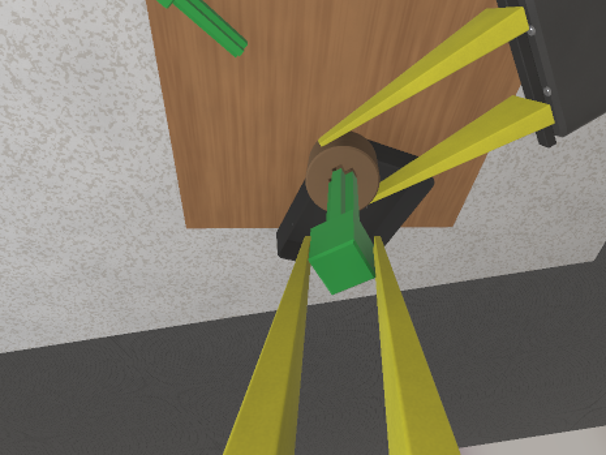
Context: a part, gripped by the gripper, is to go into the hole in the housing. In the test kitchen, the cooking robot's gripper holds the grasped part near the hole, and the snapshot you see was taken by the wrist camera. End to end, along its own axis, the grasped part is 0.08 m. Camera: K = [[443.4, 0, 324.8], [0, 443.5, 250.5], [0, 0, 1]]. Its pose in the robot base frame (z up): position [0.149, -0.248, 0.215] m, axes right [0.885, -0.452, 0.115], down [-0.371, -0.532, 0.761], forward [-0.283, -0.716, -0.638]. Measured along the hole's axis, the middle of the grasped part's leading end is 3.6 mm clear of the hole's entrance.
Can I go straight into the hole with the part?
Yes. It's lined up and straight, so slide it straight in.

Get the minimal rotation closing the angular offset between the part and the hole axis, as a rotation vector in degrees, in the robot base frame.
[0, 0, 0]

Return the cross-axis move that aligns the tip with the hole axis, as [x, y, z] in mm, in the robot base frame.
[0.1, -0.1, 0.0]

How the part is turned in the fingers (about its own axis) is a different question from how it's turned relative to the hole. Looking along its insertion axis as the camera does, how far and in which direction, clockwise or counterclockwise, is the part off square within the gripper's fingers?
It's 28° counterclockwise off square in the fingers.

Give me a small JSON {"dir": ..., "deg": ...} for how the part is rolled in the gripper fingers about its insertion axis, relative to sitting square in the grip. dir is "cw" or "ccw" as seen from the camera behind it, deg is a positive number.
{"dir": "ccw", "deg": 28}

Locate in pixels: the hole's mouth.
(343, 178)

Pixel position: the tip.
(342, 181)

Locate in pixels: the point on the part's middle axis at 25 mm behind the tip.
(342, 202)

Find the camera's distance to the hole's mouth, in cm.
24.3 cm

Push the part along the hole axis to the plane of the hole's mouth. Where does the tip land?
(342, 178)

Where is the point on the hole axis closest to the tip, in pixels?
(343, 181)

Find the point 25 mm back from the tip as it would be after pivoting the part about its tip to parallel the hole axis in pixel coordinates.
(342, 202)

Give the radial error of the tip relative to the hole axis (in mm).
0
